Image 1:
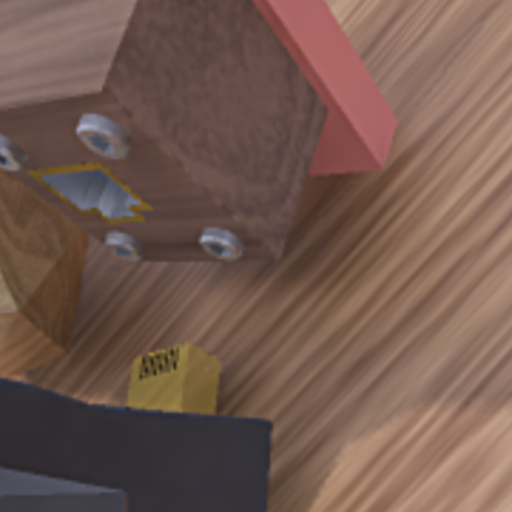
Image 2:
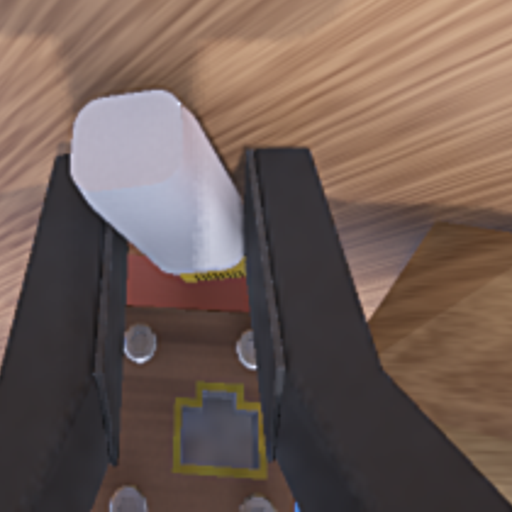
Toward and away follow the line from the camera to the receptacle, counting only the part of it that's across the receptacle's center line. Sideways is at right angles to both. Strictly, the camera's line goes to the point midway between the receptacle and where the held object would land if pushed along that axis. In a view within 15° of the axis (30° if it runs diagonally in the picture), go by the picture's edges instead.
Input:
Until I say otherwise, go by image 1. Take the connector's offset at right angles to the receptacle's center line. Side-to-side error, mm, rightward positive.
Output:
18.2 mm

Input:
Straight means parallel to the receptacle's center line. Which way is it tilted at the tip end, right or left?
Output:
left

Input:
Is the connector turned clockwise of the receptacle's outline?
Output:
No.

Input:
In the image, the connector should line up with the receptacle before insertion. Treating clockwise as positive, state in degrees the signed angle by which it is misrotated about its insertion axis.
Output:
-4°

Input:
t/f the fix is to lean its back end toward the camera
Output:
false

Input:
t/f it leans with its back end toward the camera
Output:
true

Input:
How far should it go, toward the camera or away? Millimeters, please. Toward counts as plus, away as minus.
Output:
+13.4 mm

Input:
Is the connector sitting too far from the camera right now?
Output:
Yes

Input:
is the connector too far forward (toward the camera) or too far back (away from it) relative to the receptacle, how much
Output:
too far back, 13.4 mm
